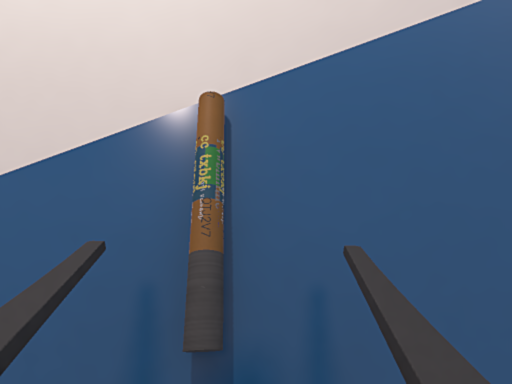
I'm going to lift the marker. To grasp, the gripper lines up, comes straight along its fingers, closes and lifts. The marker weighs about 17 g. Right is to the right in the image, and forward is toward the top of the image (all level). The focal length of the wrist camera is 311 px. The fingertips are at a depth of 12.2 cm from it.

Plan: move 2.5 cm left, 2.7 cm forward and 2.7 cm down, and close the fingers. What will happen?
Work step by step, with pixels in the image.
Open fingertips: (89, 212) and (273, 215)
Their height above the table: 0.6 cm
Way in: clear.
The fingers overlap it by 1.8 cm from their tips.
Width at the pads: 1.5 cm
Once gripped, the pads press on it head-on.
Weight: about 17 g
Center of mass: (208, 199)
The pads can hold that.
Answer: It's held firmly, and lifts cleanly.
